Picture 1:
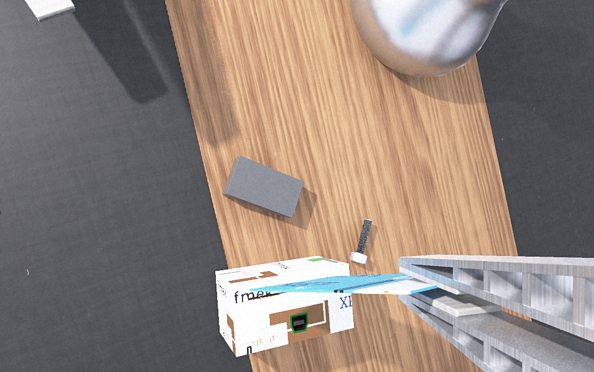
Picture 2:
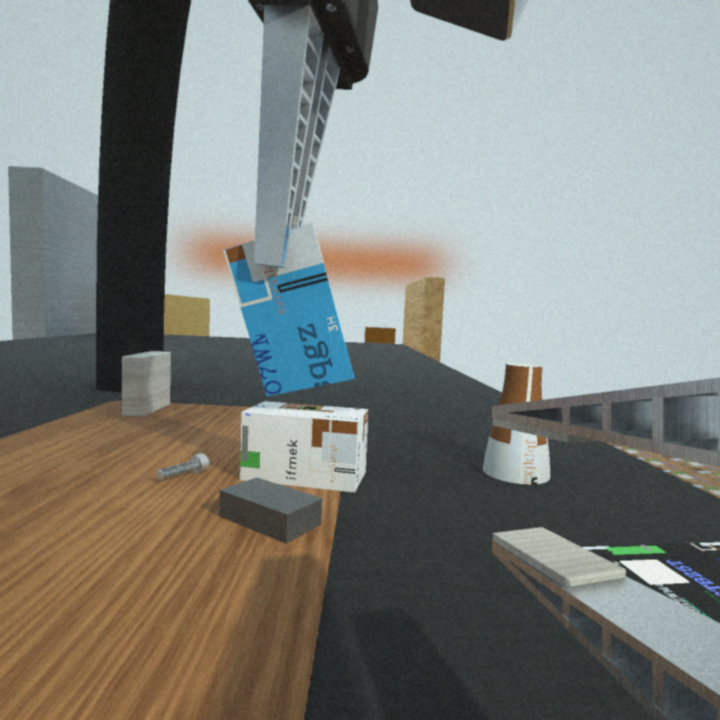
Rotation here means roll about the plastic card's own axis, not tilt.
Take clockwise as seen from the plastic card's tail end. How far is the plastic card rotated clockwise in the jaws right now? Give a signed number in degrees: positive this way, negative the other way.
2.2
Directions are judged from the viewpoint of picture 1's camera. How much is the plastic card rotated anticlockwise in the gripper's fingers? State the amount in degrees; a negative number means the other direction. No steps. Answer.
-2.2
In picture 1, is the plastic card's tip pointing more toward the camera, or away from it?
away
